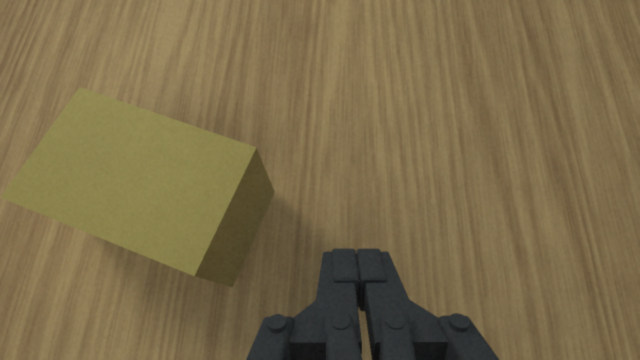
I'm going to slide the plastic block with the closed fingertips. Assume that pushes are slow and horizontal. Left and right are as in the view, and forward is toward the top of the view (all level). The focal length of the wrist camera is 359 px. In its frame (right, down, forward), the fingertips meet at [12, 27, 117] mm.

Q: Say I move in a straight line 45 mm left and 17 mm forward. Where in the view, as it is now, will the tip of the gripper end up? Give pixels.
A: [223, 214]

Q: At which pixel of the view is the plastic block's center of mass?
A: [161, 194]

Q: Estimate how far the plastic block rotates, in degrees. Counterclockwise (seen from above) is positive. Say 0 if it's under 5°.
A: 0

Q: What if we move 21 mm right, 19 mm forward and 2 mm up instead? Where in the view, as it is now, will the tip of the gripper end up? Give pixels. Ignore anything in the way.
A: [417, 205]
